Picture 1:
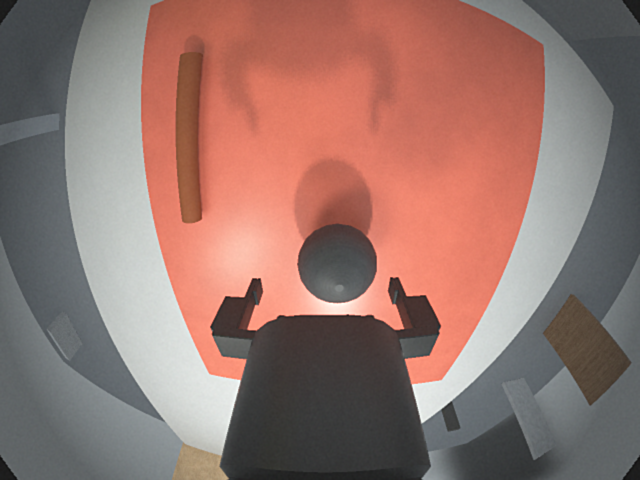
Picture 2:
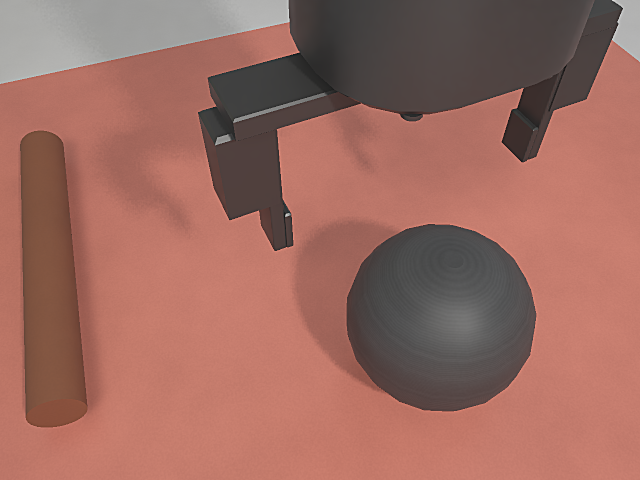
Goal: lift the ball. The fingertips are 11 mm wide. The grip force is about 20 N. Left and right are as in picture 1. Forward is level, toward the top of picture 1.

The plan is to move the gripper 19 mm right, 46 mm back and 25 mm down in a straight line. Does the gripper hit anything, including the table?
No.
